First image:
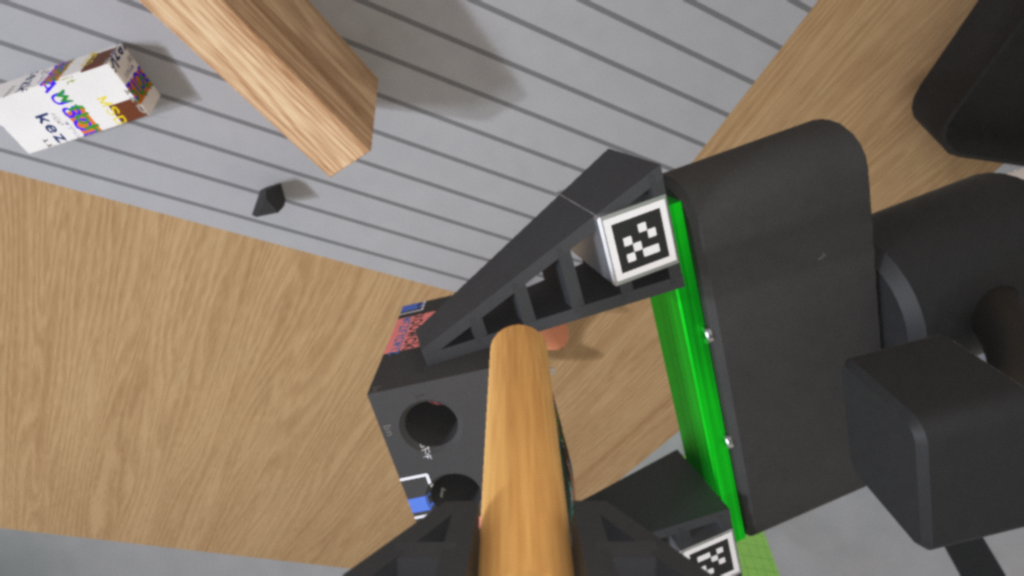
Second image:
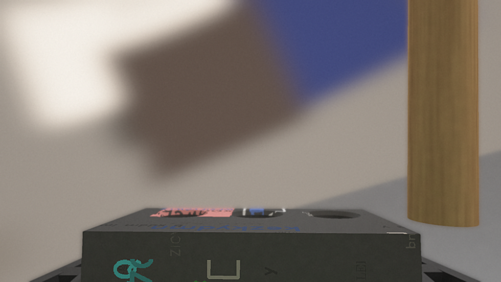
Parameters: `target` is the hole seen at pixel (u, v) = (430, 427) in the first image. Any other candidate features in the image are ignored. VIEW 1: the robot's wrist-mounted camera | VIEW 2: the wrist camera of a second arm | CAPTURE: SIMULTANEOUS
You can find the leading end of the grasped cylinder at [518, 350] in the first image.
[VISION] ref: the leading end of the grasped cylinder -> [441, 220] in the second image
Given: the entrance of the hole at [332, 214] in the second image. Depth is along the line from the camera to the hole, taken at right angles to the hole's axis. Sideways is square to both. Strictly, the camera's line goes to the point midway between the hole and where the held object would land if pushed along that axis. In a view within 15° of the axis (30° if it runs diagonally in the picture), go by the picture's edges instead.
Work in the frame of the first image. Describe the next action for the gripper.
Shift the grasped cylinder 17.4 mm left and 24.3 mm away from the camera. Then push it straight in.
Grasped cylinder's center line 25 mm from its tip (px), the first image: [520, 411]
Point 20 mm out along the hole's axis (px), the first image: [418, 482]
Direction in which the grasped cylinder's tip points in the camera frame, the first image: [-0.01, -0.36, 0.93]
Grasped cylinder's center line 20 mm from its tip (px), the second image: [441, 120]
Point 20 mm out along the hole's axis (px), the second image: [331, 142]
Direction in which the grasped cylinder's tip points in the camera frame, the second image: [-0.02, 1.00, -0.04]
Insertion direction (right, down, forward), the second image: [0.00, 1.00, -0.06]
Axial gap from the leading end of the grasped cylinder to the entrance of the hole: 2.6 mm
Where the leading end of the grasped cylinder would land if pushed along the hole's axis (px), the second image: [441, 233]
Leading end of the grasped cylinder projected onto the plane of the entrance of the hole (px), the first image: [518, 345]
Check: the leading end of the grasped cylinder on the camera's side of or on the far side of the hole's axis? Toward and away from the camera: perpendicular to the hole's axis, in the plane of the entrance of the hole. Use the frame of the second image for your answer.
Camera's side
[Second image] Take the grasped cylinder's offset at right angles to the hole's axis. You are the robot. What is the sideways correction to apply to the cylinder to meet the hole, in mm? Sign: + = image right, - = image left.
-23.5 mm
